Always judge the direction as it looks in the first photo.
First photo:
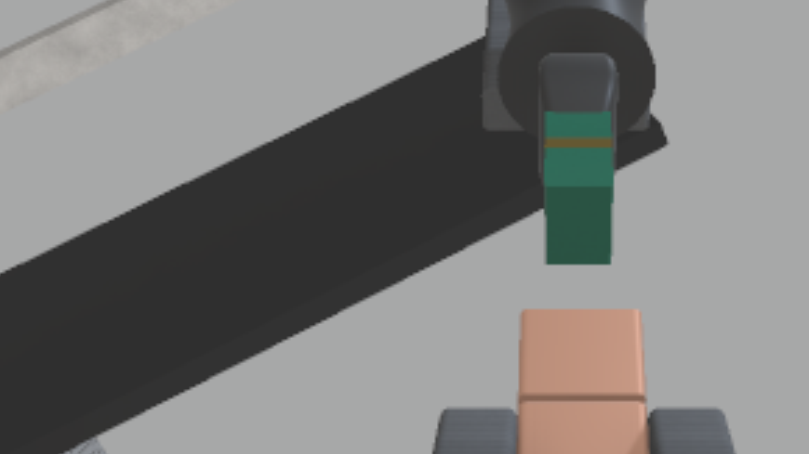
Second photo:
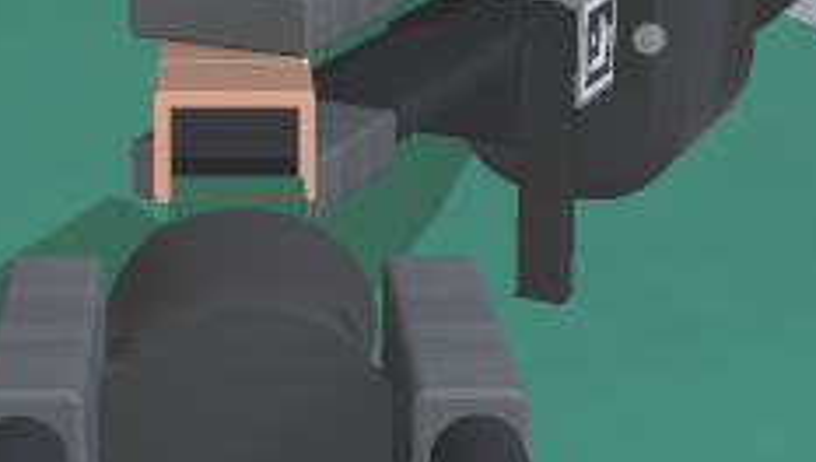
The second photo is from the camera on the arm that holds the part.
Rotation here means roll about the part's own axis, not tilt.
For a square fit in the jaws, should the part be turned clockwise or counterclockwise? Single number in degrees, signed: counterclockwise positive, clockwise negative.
0
